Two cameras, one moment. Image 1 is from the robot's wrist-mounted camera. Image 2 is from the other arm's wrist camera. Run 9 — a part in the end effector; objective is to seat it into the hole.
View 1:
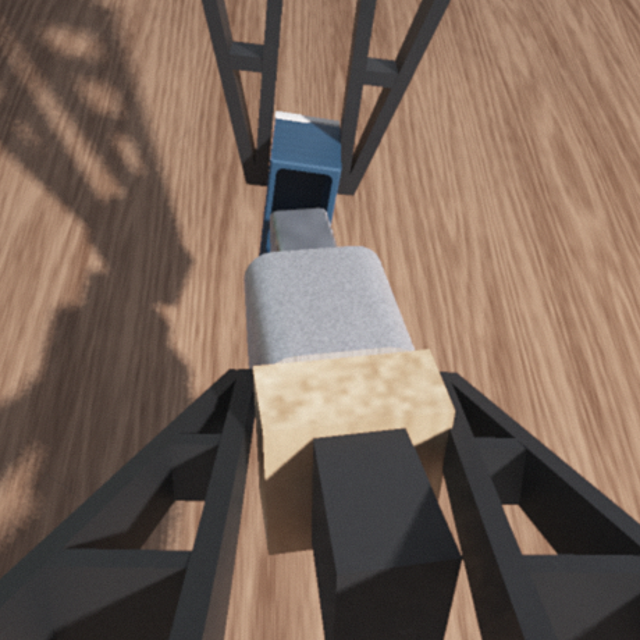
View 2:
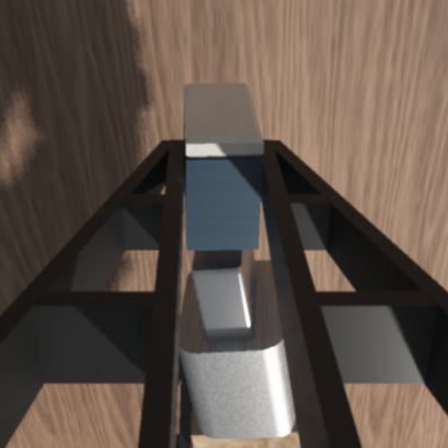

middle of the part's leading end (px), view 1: [297, 258]
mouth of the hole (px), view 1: [297, 224]
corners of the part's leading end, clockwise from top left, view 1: [270, 211], [324, 207], [321, 301], [272, 305]
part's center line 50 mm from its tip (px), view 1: [343, 439]
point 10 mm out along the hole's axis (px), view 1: [295, 250]
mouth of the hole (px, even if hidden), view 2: [218, 212]
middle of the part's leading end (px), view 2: [219, 236]
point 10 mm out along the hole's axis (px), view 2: [217, 251]
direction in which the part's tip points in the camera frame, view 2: [-0.17, -0.89, -0.43]
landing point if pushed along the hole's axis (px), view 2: [220, 204]
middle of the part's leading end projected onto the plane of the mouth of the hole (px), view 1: [298, 237]

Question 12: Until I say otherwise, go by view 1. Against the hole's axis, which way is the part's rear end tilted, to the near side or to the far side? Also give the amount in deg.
far side, 1 deg

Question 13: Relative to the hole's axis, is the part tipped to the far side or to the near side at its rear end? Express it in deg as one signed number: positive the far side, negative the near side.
1

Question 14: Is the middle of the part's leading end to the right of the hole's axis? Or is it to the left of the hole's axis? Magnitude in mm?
0 mm

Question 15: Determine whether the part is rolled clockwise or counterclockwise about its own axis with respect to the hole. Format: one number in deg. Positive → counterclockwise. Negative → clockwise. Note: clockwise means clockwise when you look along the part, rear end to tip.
8

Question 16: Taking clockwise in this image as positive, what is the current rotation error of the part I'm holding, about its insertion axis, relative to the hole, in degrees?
-8°

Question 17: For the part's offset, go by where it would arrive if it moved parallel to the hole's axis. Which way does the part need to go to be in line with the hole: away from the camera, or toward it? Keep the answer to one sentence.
It needs to go toward the camera.

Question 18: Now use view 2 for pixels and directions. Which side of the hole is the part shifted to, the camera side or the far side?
The far side, 3 mm.
